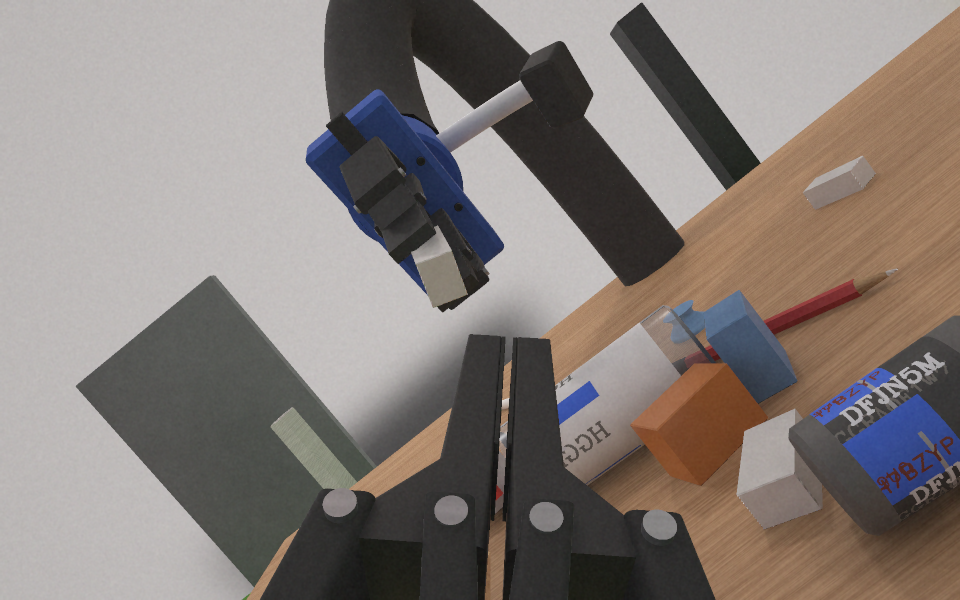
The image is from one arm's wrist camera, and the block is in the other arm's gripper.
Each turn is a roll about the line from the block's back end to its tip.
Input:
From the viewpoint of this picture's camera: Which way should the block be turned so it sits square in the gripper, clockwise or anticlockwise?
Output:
anticlockwise

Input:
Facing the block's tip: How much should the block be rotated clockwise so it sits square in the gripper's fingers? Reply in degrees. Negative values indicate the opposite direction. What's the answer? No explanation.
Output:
-19

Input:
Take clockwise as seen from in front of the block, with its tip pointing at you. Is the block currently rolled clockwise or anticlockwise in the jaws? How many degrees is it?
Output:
clockwise, 19 degrees

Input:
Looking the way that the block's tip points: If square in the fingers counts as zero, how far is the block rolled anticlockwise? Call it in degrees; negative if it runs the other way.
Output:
19
